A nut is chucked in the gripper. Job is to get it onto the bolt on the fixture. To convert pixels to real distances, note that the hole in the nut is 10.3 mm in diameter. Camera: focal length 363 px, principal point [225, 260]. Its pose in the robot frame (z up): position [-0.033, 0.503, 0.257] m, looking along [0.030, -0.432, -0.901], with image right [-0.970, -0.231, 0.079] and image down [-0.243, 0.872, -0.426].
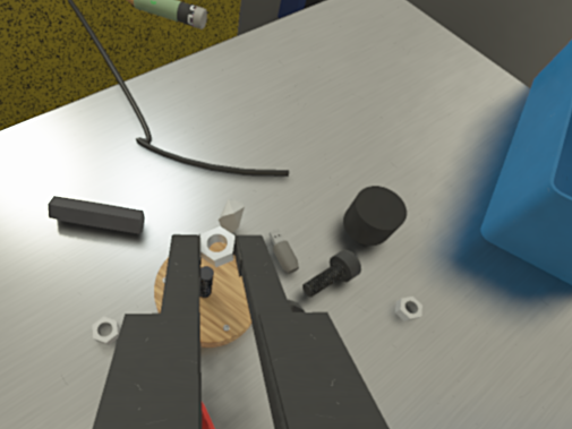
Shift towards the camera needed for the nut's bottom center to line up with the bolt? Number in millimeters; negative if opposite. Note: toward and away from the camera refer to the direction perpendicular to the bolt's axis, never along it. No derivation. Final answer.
-6.6
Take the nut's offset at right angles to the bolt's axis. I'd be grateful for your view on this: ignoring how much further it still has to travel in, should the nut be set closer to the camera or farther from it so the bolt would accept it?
farther
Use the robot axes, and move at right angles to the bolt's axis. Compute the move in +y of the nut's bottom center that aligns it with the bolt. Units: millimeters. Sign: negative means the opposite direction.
-5.6
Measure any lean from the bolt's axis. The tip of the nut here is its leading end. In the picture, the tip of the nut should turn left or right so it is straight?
left
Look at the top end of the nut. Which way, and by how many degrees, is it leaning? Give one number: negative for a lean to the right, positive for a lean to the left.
+10°
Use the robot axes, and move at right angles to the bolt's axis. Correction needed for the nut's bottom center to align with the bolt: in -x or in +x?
+x
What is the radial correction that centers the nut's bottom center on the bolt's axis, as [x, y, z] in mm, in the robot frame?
[6.6, -5.6, 0.0]
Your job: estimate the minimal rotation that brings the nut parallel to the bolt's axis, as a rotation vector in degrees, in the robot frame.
[2, -10, 0]
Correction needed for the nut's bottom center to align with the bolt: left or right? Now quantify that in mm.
5.7 mm left
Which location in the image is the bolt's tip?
[206, 272]
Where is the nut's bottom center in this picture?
[218, 250]
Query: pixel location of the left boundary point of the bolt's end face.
[198, 271]
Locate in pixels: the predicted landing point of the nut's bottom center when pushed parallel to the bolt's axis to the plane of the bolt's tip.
[214, 283]
